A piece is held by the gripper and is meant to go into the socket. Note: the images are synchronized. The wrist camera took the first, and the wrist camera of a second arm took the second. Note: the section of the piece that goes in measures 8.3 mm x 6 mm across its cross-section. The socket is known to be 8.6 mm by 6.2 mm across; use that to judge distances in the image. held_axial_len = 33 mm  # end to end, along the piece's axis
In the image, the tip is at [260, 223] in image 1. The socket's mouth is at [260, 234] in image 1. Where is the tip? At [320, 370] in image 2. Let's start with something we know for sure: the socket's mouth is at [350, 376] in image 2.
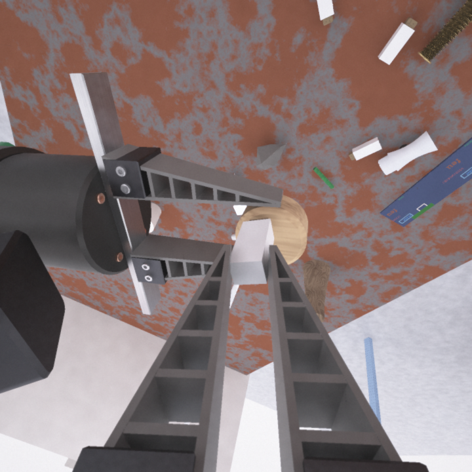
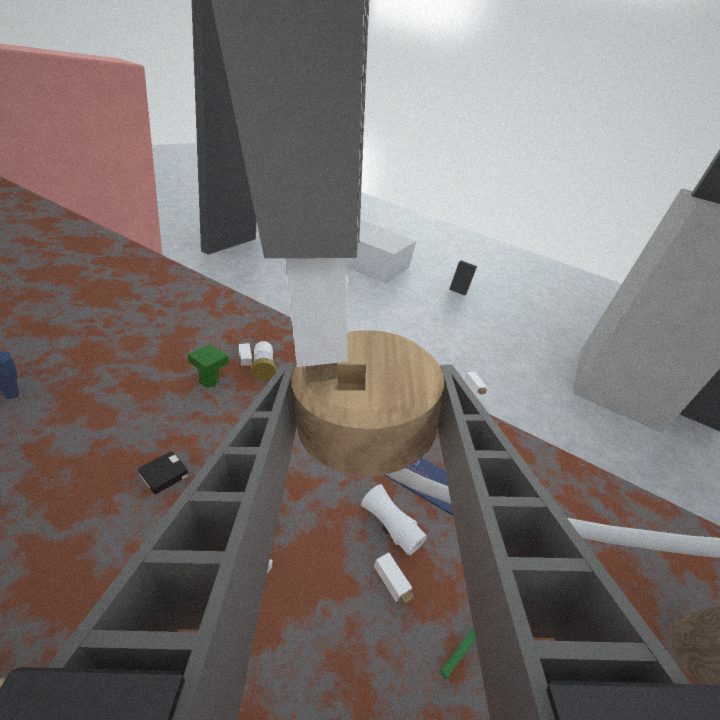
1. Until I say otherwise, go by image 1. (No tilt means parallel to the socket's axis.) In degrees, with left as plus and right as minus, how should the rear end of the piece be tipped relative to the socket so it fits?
+3°

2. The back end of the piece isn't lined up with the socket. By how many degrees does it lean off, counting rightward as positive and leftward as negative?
+3°

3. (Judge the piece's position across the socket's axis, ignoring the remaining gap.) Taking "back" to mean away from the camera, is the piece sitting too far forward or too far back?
too far forward

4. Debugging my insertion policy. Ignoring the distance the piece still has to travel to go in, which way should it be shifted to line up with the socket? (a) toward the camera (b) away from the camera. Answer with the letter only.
b

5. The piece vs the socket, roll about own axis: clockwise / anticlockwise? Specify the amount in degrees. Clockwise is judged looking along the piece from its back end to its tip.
Anticlockwise, 12°

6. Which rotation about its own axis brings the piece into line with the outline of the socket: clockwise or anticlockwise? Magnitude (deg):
Clockwise, 12°

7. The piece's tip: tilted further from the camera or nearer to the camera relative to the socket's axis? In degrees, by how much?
Further, 1°

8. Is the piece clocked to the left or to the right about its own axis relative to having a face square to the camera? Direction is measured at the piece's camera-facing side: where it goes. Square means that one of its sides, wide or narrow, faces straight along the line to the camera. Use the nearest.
Left

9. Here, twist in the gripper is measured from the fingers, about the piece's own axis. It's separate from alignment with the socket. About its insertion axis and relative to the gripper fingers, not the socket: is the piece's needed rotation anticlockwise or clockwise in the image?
clockwise
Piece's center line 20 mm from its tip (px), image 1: [253, 250]
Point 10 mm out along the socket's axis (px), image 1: [255, 246]
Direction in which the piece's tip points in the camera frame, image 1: [0.20, -0.53, 0.82]
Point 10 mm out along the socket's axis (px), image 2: [349, 336]
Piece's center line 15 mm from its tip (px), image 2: [316, 303]
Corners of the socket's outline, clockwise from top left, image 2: [337, 364], [365, 364], [365, 390], [334, 390]
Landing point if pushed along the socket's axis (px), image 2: [321, 376]
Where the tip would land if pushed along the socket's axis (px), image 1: [260, 222]
